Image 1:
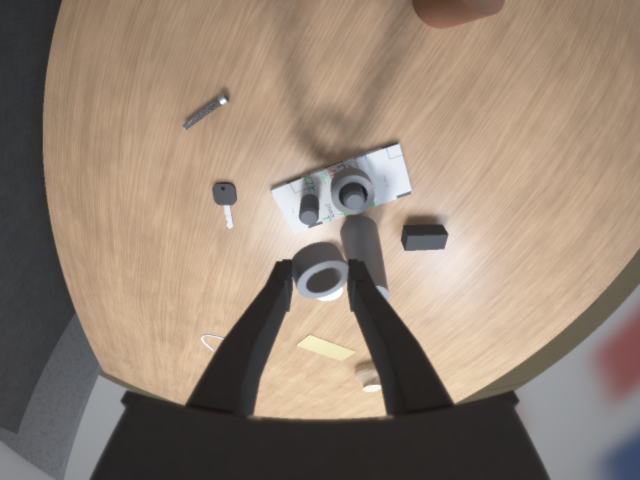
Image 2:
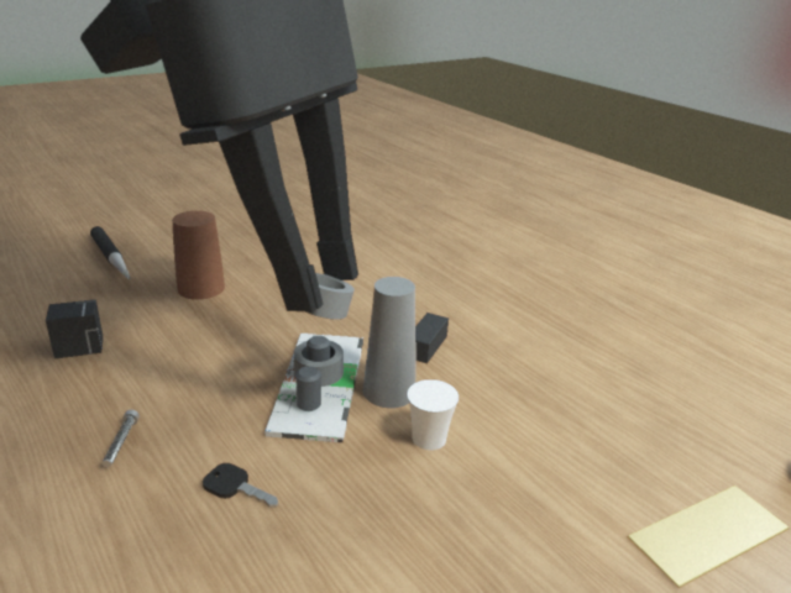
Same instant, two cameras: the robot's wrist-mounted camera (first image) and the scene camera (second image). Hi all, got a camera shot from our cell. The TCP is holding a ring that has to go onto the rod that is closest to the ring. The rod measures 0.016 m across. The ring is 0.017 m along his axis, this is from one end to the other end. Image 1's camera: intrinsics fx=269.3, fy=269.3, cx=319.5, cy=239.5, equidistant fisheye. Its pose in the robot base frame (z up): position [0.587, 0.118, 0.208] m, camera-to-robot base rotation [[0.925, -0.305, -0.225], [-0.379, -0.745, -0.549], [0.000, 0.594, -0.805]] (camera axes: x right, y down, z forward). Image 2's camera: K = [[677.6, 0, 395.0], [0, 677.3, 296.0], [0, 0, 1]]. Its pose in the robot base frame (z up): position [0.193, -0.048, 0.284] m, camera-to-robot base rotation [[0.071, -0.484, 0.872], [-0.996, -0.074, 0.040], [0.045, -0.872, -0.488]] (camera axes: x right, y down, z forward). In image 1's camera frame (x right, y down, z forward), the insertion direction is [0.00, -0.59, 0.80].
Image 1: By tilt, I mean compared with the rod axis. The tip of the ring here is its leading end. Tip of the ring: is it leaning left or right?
Left.

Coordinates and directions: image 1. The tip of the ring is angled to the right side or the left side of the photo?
It is angled to the left side.

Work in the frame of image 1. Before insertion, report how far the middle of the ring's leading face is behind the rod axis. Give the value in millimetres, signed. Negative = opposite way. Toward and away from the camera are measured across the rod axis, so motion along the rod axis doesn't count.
5

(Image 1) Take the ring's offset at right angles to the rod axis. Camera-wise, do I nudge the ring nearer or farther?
nearer

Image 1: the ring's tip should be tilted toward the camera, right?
no

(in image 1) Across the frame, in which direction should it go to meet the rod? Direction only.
left
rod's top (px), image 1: [308, 217]
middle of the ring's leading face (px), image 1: [315, 261]
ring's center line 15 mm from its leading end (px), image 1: [323, 278]
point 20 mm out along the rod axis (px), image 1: [307, 232]
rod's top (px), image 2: [308, 371]
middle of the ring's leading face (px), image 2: [319, 308]
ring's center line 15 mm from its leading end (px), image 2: [325, 285]
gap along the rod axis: 45 mm
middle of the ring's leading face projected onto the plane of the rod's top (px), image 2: [320, 369]
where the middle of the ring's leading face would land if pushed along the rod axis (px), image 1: [316, 223]
